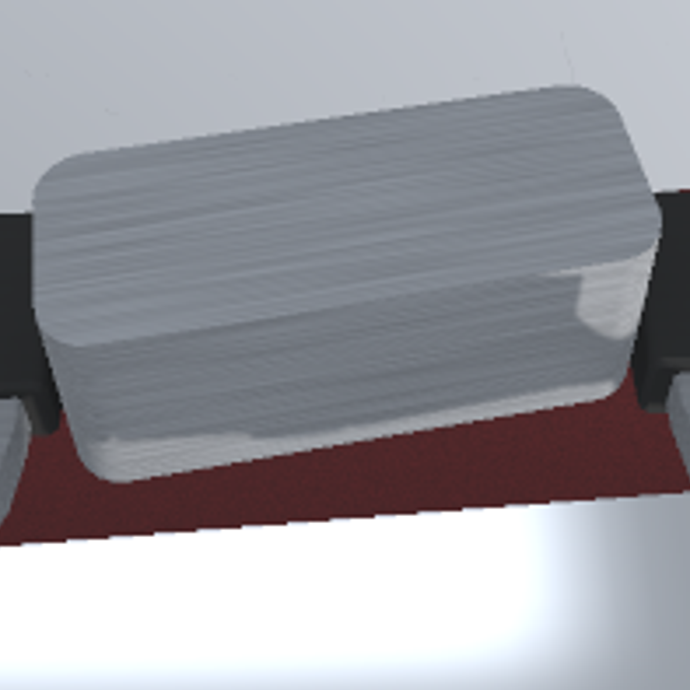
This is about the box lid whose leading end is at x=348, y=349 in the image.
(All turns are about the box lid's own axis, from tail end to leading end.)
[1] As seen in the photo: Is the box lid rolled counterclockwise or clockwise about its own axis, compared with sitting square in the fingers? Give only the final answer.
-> counterclockwise
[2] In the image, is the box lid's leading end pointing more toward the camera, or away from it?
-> away
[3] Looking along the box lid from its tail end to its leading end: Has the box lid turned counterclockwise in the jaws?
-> yes
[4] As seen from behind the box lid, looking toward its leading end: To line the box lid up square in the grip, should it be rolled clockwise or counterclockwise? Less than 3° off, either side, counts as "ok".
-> clockwise
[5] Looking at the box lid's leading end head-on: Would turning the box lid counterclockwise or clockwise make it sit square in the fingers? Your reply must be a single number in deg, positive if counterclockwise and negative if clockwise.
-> 8
